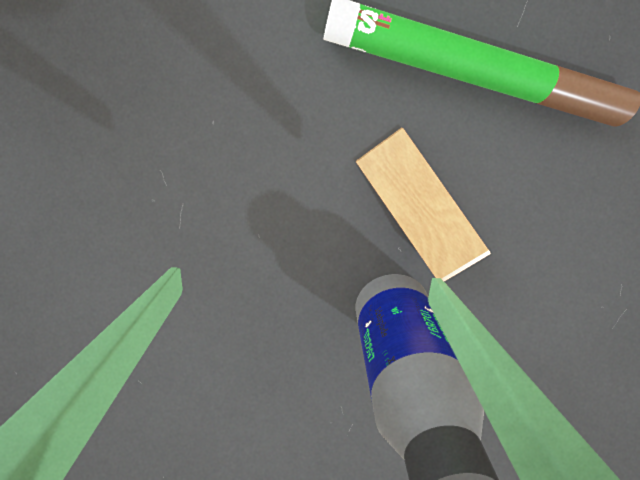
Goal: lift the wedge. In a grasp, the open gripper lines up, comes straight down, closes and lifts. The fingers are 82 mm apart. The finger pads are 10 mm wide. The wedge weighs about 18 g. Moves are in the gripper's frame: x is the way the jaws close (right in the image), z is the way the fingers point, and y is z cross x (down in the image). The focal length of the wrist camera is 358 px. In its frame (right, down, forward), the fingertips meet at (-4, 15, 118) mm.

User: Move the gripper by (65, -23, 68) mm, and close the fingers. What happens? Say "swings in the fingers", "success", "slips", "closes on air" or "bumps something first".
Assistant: slips

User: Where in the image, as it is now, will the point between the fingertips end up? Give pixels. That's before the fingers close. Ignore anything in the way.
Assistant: (446, 177)

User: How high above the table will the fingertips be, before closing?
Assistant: 10 mm
